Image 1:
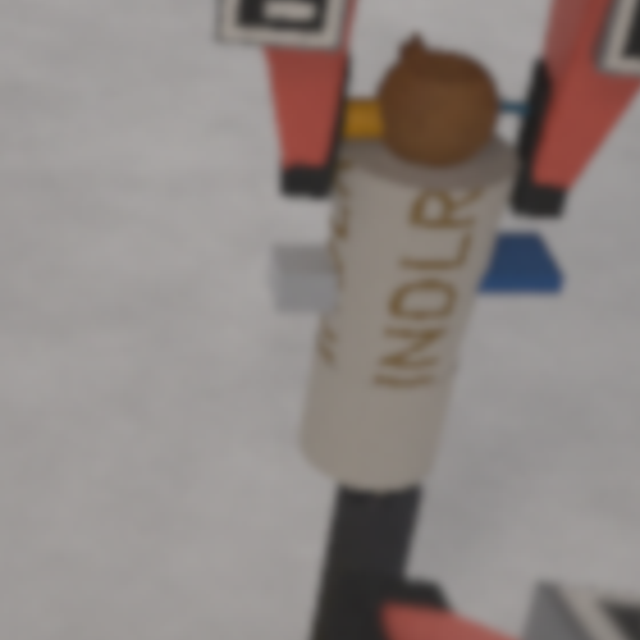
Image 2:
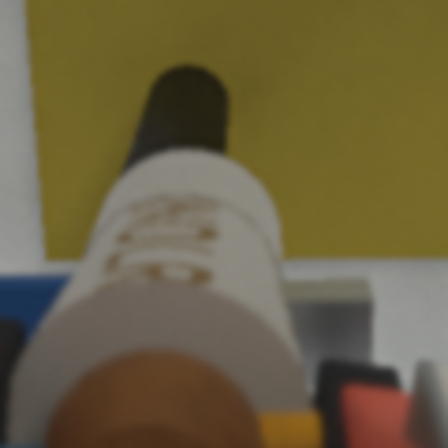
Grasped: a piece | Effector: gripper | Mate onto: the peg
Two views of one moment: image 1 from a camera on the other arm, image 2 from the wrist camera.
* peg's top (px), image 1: (382, 476)
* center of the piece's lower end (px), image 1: (366, 448)
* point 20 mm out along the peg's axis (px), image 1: (402, 377)
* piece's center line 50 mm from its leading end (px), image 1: (420, 185)
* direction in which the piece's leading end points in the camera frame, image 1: [-0.05, 0.77, 0.63]
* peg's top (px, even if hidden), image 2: (164, 224)
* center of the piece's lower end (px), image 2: (189, 239)
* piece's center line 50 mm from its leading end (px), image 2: (164, 397)
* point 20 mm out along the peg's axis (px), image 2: (152, 279)
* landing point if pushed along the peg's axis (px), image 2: (191, 224)
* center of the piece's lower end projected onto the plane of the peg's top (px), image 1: (361, 476)
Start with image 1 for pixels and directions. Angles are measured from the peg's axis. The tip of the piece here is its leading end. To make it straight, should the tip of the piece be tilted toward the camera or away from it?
The tip should be tilted 3° toward the camera.
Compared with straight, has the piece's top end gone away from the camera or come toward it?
Toward
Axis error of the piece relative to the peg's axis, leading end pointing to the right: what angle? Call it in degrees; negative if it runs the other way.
-1
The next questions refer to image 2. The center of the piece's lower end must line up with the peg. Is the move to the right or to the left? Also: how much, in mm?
left, 3.6 mm
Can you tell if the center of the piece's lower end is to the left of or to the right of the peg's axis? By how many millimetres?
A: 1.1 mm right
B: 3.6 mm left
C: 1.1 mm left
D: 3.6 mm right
D
